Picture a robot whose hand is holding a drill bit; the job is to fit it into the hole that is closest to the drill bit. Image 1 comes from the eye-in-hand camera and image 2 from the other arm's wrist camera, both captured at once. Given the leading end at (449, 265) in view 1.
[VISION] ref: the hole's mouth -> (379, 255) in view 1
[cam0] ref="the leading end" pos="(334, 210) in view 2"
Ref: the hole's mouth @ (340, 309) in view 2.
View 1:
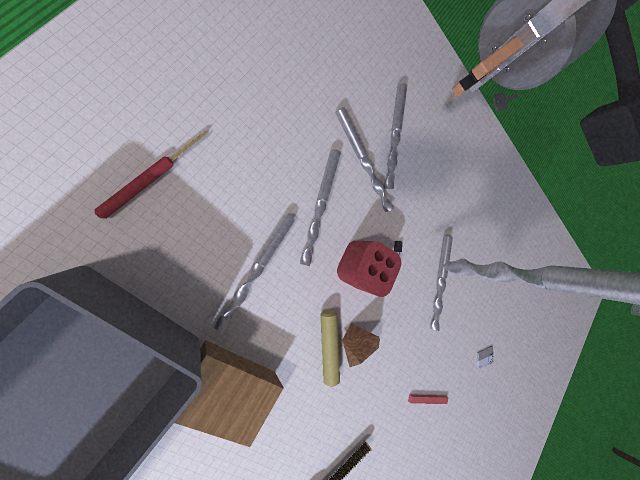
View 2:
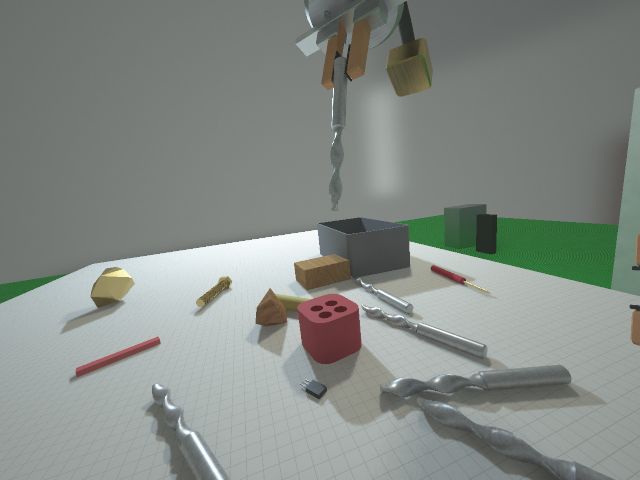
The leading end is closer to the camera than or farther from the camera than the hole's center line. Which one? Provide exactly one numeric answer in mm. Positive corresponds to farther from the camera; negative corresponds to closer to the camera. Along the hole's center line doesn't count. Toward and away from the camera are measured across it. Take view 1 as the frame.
-4.7
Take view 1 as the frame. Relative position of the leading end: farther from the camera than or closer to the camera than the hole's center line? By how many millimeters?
closer, 4.7 mm
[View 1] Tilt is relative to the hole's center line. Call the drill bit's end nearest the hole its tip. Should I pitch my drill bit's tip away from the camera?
No.
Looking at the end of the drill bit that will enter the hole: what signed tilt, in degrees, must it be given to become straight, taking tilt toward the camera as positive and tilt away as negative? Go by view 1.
12°
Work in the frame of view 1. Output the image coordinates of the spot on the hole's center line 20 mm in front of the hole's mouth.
(393, 257)
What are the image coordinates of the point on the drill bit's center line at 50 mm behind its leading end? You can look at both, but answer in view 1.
(520, 273)
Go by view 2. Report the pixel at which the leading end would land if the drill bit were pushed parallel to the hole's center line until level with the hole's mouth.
(343, 306)
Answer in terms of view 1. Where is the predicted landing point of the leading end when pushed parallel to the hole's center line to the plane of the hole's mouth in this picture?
(375, 255)
